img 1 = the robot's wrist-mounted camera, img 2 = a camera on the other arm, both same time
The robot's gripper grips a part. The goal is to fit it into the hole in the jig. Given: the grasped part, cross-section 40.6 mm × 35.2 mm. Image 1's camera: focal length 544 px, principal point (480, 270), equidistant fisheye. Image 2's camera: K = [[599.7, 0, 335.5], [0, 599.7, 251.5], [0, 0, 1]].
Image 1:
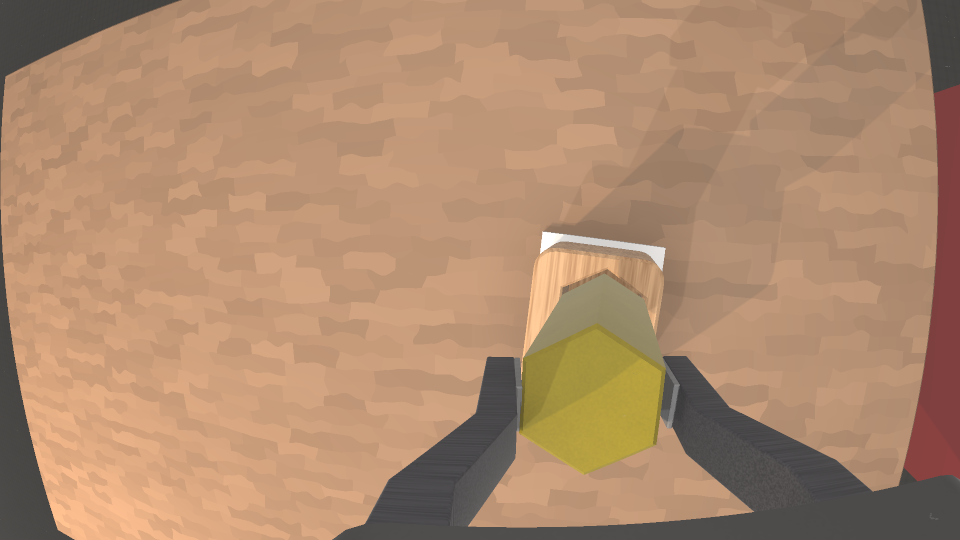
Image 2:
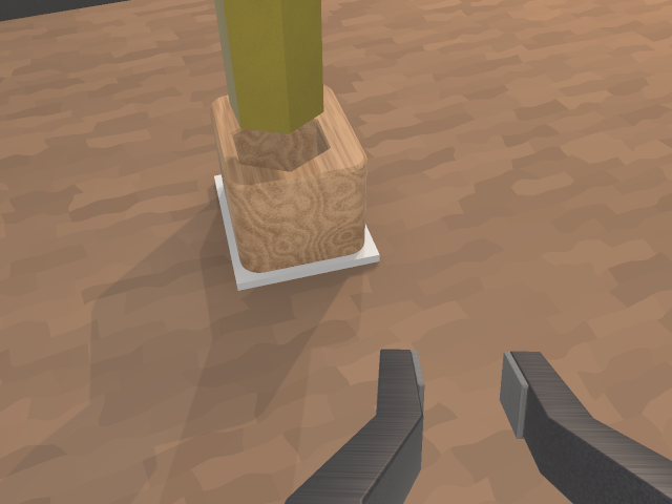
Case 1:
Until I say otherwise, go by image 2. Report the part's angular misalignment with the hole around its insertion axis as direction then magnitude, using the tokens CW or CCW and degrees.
CCW 5
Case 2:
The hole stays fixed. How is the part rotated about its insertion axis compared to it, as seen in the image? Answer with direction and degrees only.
counterclockwise 5 degrees
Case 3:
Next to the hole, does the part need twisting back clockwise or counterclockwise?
clockwise
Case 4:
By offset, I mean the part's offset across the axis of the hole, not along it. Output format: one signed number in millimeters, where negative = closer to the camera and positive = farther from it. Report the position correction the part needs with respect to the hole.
2
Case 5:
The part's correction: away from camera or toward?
Away from the camera.
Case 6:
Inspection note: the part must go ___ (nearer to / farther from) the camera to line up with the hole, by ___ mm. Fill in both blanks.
Farther from, 2 mm
